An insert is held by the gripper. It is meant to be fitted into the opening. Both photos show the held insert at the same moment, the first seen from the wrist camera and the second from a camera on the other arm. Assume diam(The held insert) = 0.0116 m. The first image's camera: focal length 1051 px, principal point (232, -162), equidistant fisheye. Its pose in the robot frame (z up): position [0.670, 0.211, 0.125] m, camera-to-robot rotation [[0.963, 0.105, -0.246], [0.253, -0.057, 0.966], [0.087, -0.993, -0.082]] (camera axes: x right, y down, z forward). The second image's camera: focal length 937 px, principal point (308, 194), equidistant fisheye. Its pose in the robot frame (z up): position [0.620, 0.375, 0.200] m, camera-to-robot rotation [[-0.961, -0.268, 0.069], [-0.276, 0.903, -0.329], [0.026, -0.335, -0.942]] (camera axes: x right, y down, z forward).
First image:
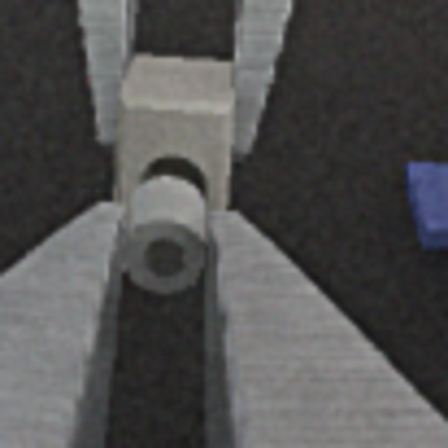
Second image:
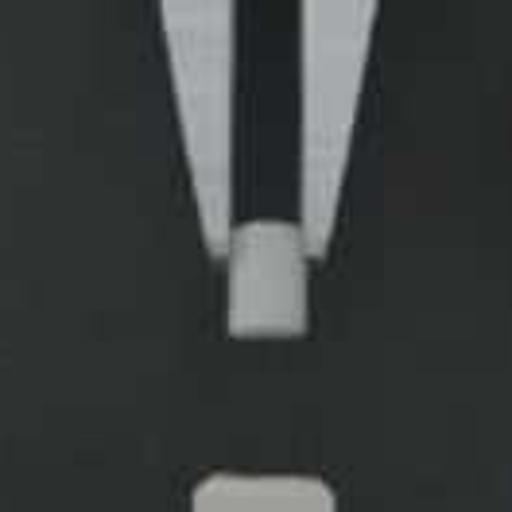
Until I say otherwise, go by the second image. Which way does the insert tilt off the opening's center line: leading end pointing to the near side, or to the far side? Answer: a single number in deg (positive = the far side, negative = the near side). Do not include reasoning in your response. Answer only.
-2

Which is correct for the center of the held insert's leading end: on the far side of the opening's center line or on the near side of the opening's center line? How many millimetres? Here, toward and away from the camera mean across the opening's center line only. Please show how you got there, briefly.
The second image: leading end at (267, 332), opening at (262, 479)
The first image: leading end at (167, 212), opening at (172, 189)
Let g be the gap along the axis, d the offset away from the second image's camera, and s the offset to the right in the second image
s ≈ 0.0 mm
In the second image it looks 22.7 mm out along the axis: 1.0 g + 0.04 d = 22.7
In the first image it looks 3.6 mm out along the axis: 0.33 g + 0.94 d + 0.08 s = 3.6
Solving: g = 22.9 mm, d = -4.2 mm
Answer: Near side, 4.2 mm
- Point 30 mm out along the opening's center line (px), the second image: (268, 292)
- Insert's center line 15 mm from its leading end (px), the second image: (266, 239)
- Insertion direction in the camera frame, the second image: [-0.02, 0.97, -0.26]
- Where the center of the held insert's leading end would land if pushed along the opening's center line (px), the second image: (262, 480)
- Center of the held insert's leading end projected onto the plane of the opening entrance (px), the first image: (174, 165)

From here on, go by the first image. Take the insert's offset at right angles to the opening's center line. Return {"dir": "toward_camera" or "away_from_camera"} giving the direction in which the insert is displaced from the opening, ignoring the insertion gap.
{"dir": "toward_camera"}

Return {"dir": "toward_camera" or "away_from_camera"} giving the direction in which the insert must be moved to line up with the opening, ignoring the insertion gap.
{"dir": "away_from_camera"}
